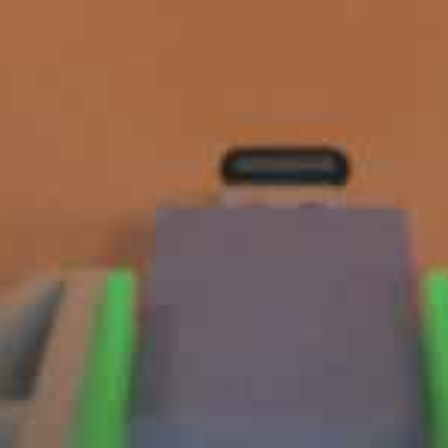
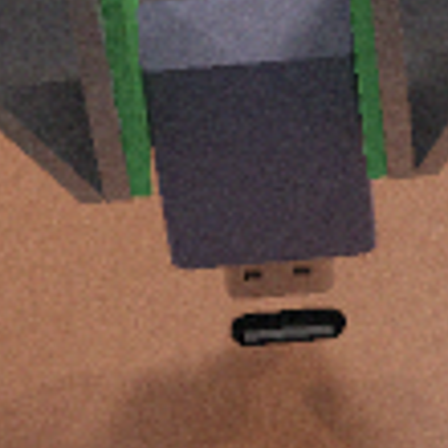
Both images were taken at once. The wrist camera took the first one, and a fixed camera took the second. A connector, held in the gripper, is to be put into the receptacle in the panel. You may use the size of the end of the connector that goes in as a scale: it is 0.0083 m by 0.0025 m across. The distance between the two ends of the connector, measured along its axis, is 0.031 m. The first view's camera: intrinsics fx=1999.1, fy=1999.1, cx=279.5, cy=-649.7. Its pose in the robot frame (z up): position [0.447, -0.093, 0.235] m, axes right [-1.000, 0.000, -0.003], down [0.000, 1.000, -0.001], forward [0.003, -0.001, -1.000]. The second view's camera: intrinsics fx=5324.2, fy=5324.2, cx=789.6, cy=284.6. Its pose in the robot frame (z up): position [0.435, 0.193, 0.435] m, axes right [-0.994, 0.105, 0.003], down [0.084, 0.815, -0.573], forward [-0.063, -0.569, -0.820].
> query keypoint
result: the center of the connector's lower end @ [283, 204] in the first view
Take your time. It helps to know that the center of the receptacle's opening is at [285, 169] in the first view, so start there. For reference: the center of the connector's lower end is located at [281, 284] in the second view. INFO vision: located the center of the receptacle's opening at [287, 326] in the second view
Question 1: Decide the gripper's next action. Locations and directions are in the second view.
It's lined up and straight, so guide it straight in.
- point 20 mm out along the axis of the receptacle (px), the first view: [285, 314]
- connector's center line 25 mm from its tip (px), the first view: [279, 411]
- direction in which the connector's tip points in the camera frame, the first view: [0.01, 0.00, 1.00]
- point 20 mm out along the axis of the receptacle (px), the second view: [267, 171]
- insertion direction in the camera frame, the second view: [0.00, 0.57, 0.82]
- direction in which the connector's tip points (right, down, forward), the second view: [0.00, 0.57, 0.82]
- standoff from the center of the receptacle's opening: 5.5 mm
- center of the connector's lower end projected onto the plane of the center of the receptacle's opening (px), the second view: [286, 326]
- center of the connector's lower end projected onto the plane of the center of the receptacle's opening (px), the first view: [283, 169]
